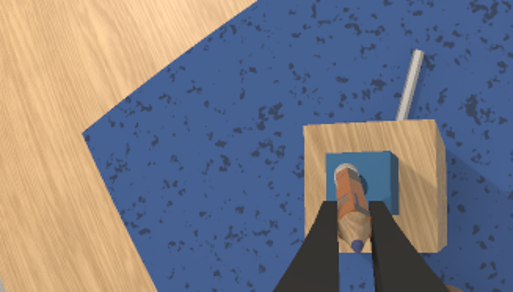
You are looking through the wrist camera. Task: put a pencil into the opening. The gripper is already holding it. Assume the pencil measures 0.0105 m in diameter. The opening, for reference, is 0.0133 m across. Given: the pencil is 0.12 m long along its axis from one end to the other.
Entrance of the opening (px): [353, 187]
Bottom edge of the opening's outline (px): [353, 202]
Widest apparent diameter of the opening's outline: 29 px
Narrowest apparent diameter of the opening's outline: 28 px
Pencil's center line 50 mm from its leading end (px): [349, 196]
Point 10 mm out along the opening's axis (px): [349, 186]
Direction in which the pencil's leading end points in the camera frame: [0.00, -0.23, 0.97]

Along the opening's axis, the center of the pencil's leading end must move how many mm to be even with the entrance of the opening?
Hard to tell from nearly end-on: roughly 0 to 23 mm. A look from the side would help.
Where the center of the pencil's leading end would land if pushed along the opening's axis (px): [353, 177]
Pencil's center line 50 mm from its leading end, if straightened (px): [316, 163]

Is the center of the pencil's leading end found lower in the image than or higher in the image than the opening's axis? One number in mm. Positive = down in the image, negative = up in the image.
-5

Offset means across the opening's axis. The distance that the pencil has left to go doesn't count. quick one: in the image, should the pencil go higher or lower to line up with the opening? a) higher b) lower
b

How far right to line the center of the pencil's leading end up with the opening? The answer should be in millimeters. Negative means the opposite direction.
0

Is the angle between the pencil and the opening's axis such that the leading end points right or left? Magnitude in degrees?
Left, 13°

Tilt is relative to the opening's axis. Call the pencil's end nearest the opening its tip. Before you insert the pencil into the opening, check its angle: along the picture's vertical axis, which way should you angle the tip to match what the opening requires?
Down

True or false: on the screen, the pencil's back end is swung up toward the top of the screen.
False
